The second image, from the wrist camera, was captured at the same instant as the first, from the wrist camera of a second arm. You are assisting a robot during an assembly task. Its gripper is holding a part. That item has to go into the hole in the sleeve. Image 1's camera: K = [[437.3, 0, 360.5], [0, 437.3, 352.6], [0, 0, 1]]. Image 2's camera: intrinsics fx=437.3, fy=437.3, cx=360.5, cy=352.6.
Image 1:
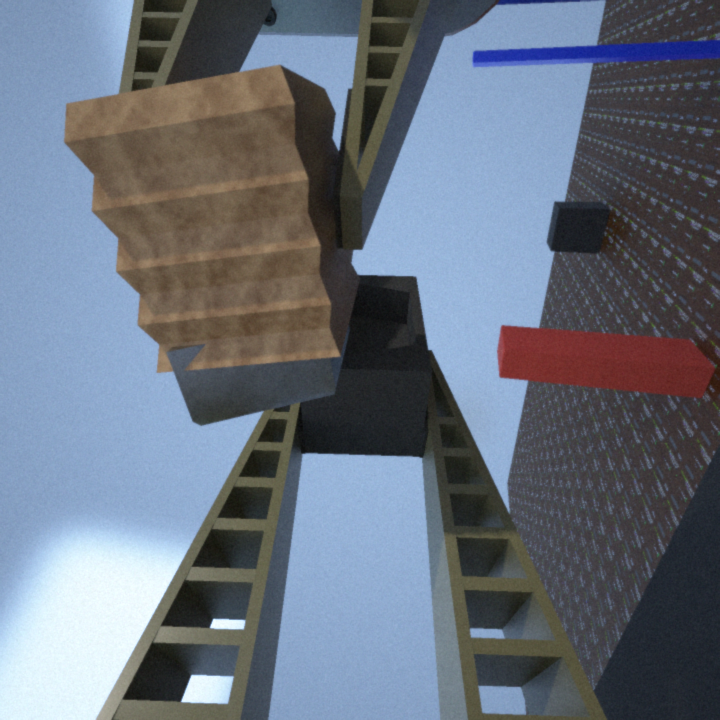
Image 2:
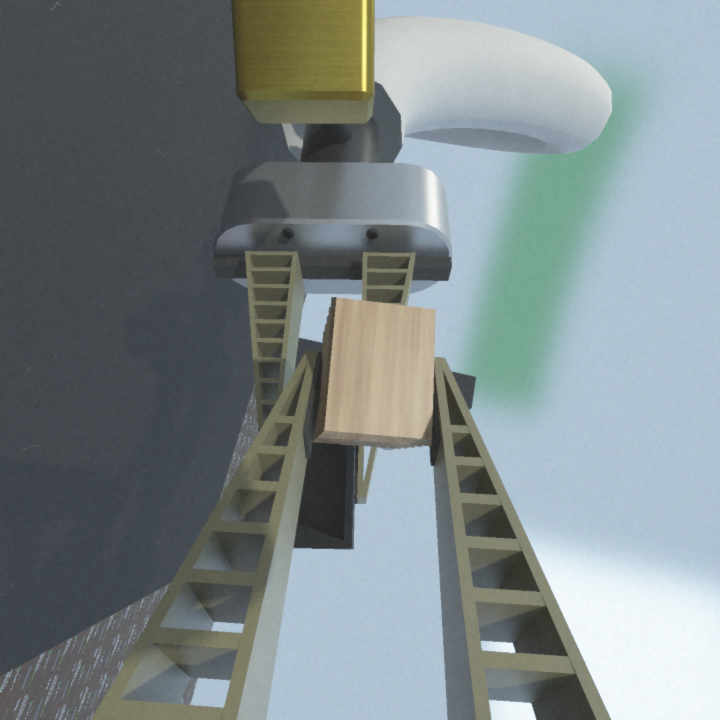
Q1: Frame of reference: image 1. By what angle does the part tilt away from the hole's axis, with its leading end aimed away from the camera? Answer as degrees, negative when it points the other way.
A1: -11
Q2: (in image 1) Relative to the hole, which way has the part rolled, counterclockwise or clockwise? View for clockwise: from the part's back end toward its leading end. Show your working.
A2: Across its leading end, its midline runs from (236, 371) to (341, 362)
Matched to the hole, that would run from (236, 372) to (342, 361)
So it's rolled about 2° clockwise
Answer: clockwise
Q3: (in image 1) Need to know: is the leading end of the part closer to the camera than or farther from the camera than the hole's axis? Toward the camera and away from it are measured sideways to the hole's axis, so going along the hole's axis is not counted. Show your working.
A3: Leading end at (288, 367), hole at (366, 314)
Gap along the axis ≈ 4.2 mm
Pushed straight in, it lands at (290, 386)
Its miss has a component of 68.7 px closer to the camera
Scale that way ≈ 3.0 px/mm
Offset = 68.7 / 3.0 = 22.9 mm
Answer: closer
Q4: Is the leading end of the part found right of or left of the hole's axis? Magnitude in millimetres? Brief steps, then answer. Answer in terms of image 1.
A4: Leading end at (288, 367), hole at (366, 314)
Gap along the axis ≈ 4.2 mm
Pushed straight in, it lands at (290, 386)
Its miss has a component of 76.7 px left
Scale that way ≈ 5.11 px/mm
Offset = 76.7 / 5.11 = 15.0 mm
Answer: 15.0 mm left
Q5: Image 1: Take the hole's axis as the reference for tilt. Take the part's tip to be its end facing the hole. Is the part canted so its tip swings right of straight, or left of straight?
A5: Right
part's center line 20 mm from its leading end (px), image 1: (259, 249)
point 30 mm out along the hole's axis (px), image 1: (370, 170)
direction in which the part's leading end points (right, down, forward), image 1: [0.14, 0.89, 0.44]
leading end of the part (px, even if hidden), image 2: (357, 393)
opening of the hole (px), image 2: (311, 476)
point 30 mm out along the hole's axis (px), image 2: (296, 457)
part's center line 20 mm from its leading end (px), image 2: (367, 382)
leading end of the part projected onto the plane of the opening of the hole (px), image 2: (357, 397)
